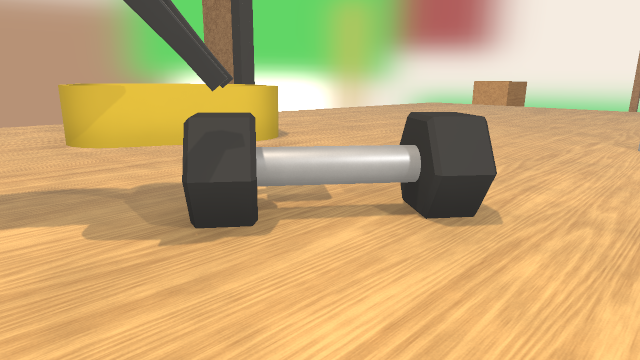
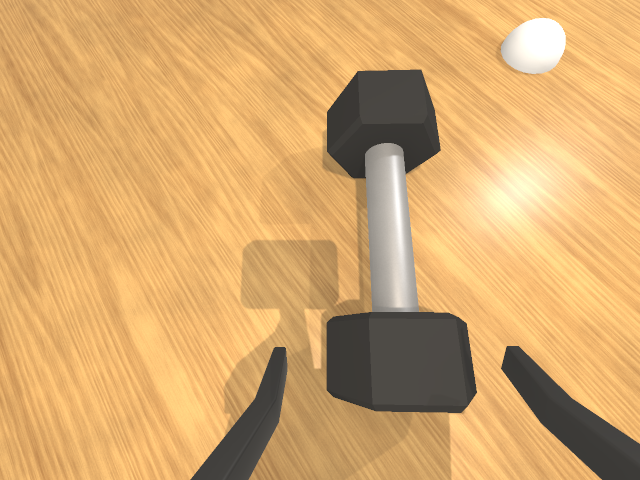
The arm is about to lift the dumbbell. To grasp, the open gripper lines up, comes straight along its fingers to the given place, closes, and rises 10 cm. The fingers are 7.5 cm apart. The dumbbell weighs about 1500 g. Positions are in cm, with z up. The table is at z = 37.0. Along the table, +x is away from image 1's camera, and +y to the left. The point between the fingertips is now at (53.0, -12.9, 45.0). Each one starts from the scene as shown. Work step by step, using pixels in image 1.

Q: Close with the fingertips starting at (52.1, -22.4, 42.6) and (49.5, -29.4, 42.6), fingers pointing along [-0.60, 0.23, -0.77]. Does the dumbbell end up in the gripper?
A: Open fingertips: (382, 127) and (520, 134)
Their height above the table: 5.6 cm
Way in: clear.
The fingers overlap it by 1.4 cm from their tips.
They meet a corner or a slope.
That's too steep for friction to hold.
Answer: No

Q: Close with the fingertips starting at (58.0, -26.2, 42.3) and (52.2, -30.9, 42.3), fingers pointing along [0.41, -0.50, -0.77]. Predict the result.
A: Open fingertips: (421, 123) and (523, 133)
Their height above the table: 5.3 cm
Way in: clear.
The fingers overlap it by 1.7 cm from their tips.
They meet a corner or a slope.
That's too steep for friction to hold.
Answer: It slips out of the fingers as they lift.
